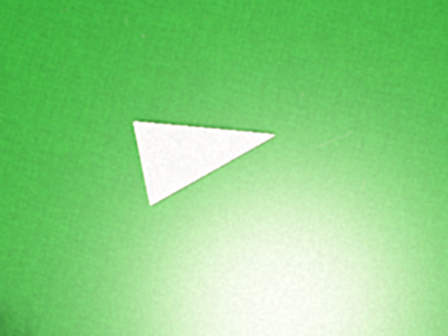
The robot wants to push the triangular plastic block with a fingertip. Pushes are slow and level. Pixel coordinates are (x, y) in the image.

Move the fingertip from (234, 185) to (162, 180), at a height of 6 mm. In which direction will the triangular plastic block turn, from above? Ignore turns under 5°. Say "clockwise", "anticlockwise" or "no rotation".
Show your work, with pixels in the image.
In the image, it goes mostly left.
The center of mass is at (187, 155).
The push's line passes below the center of mass.
Pushing left, below the center of mass, turns it clockwise.
Answer: clockwise
